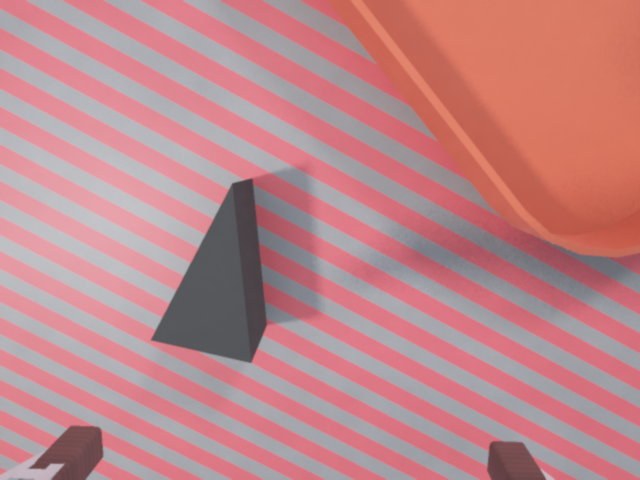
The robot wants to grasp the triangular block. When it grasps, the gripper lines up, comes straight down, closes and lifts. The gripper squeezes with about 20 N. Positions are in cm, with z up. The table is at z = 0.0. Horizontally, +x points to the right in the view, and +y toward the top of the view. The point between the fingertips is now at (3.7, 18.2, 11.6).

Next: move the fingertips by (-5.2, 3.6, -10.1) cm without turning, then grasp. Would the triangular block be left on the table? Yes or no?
No

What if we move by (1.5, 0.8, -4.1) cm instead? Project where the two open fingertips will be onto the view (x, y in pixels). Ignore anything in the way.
(202, 348) and (494, 357)
